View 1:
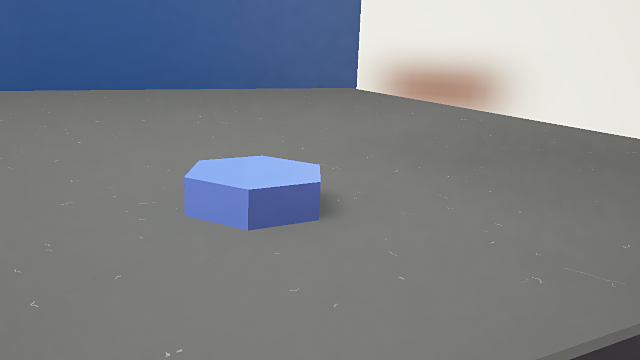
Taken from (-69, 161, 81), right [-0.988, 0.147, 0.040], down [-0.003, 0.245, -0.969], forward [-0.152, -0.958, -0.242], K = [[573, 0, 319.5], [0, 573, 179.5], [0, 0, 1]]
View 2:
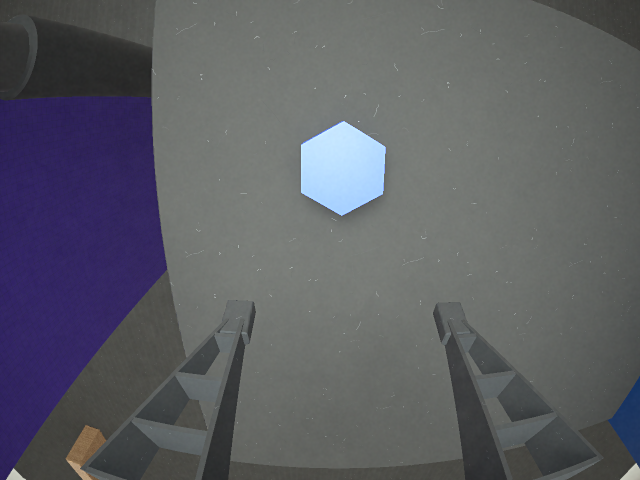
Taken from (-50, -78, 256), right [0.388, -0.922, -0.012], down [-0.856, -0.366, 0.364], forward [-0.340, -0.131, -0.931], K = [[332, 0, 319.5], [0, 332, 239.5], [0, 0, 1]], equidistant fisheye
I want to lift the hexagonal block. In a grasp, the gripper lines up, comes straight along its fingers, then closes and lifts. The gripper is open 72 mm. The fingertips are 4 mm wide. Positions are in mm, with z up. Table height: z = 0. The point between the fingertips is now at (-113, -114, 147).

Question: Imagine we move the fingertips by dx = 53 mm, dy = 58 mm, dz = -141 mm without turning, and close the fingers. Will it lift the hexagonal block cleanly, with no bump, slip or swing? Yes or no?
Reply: No

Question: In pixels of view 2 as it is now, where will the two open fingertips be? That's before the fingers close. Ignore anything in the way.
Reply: (244, 117) and (340, 117)

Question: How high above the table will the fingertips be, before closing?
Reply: 6 mm

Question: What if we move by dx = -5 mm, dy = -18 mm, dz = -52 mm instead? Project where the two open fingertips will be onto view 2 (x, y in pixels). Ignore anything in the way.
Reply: (300, 273) and (428, 274)

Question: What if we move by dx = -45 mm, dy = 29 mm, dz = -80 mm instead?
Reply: (217, 277) and (325, 280)
